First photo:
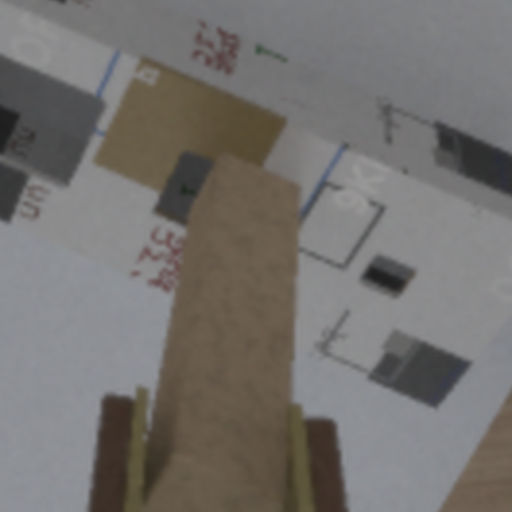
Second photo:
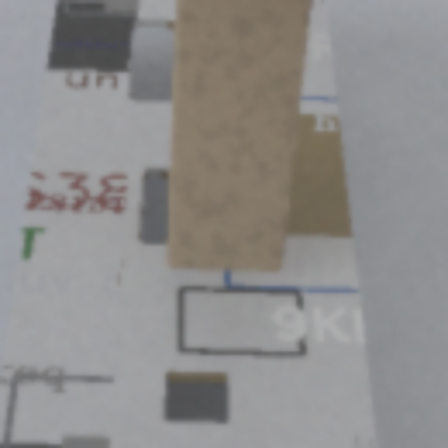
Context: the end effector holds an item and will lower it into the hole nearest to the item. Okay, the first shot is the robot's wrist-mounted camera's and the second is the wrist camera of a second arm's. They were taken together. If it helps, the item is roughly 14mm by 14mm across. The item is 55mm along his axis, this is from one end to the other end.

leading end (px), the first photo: (244, 198)
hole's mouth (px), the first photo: (208, 199)
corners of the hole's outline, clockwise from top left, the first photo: (184, 149), (267, 185), (231, 247), (151, 212)
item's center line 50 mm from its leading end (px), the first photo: (212, 474)
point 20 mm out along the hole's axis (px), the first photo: (193, 289)
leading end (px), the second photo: (223, 232)
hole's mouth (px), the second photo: (198, 206)
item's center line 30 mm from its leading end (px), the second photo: (237, 36)
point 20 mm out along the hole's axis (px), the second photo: (204, 81)
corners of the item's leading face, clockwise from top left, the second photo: (168, 193), (277, 197), (282, 274), (167, 270)
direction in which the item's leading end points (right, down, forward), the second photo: [-0.03, 0.76, 0.66]
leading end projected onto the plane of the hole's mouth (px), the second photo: (223, 233)
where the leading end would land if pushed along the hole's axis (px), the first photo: (244, 197)
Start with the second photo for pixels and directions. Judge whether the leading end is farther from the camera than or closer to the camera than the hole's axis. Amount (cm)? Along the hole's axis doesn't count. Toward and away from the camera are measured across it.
closer, 0.5 cm
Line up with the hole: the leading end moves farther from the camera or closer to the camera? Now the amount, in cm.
farther, 0.5 cm
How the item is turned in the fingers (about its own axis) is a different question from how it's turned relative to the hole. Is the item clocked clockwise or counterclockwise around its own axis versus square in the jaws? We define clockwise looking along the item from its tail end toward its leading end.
clockwise
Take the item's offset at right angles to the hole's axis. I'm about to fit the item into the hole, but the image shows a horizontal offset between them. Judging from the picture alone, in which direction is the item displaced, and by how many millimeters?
Right, 3 mm.
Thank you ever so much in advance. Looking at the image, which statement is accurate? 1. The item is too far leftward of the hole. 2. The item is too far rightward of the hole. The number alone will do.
2
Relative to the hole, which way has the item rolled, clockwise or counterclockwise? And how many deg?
0°
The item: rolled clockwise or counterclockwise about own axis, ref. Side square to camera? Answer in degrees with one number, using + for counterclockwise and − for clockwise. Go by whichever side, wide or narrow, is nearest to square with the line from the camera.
4
